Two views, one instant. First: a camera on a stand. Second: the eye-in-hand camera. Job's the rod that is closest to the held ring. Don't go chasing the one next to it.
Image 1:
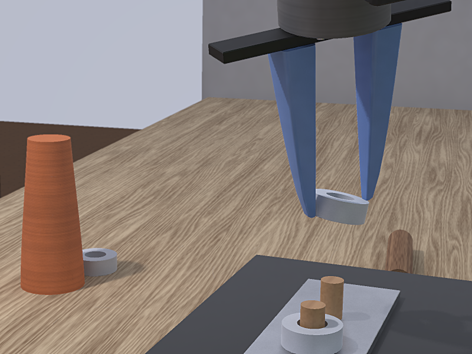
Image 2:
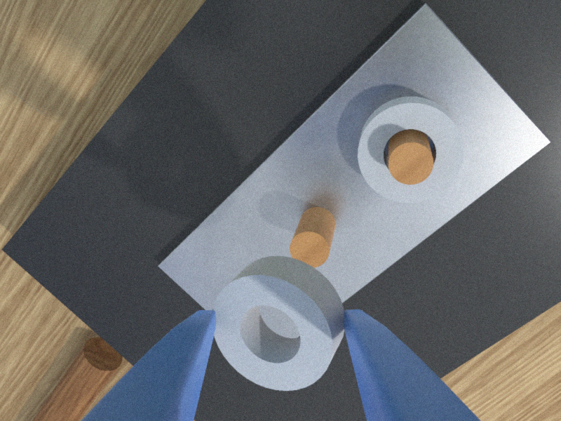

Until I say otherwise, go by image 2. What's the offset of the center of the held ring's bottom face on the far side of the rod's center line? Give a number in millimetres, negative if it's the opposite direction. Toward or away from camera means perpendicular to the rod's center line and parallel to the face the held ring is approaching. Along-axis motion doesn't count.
1.3
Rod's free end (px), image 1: x=332, y=279
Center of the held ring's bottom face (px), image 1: x=335, y=216
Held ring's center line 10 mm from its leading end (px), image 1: x=339, y=199
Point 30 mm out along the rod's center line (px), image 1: x=334, y=228
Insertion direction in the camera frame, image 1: [-0.02, 0.98, 0.22]
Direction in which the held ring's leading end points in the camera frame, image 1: [-0.20, 0.97, 0.16]
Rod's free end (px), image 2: x=309, y=250
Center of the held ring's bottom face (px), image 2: x=286, y=311
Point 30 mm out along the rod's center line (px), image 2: x=294, y=296
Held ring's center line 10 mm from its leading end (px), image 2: x=272, y=330
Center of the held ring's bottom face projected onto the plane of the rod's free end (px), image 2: x=305, y=252
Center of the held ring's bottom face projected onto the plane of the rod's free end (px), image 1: x=333, y=279

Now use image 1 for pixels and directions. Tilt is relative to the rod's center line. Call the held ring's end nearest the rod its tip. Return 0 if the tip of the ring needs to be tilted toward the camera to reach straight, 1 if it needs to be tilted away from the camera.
1

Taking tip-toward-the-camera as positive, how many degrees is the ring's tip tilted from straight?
5 degrees
